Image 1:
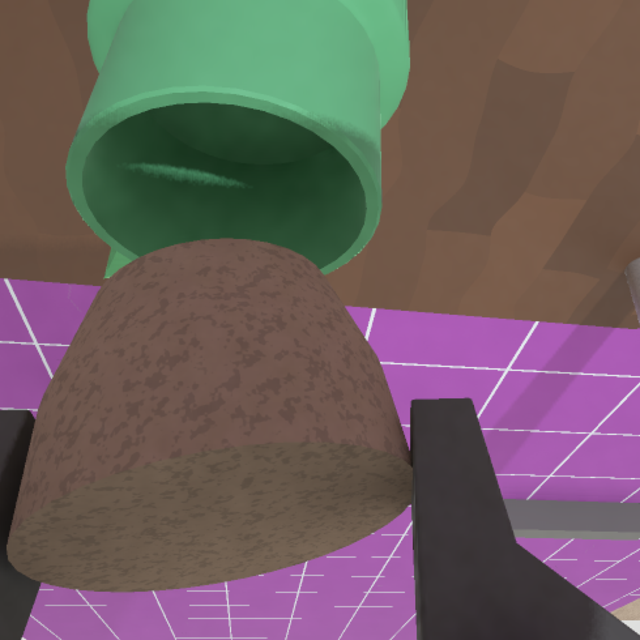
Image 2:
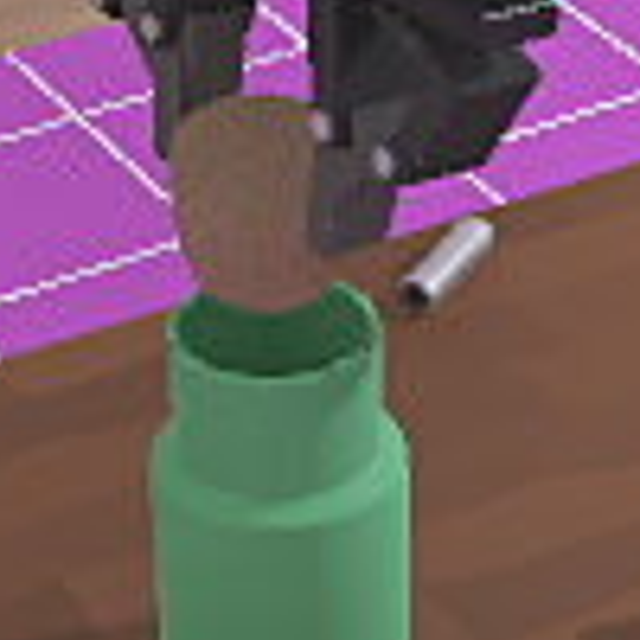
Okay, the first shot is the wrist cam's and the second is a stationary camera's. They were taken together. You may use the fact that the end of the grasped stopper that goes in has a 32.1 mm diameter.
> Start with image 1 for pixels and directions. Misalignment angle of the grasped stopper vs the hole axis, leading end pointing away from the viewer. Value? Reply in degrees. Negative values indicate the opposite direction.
3
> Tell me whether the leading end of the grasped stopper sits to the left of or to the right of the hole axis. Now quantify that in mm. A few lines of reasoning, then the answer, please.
Leading end at [216, 311], hole at [228, 207]
Gap along the axis ≈ 12.9 mm
Pushed straight in, it lands at [232, 218]
Its miss has a component of 5.1 px to the right
Scale that way ≈ 8.64 px/mm
Offset = 5.1 / 8.64 = 0.6 mm
Answer: 0.6 mm right
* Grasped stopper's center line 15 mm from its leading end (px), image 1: [224, 445]
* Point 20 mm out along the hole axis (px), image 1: [202, 362]
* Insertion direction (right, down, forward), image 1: [-0.02, -0.76, 0.65]
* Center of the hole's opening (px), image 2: [273, 325]
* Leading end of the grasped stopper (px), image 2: [261, 263]
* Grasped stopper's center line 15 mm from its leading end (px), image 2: [269, 193]
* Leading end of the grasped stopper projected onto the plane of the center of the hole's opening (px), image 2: [263, 329]
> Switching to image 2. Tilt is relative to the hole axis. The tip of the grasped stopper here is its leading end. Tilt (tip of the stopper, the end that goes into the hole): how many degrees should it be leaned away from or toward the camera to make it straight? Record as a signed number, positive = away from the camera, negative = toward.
-9°
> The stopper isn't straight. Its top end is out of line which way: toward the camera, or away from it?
toward
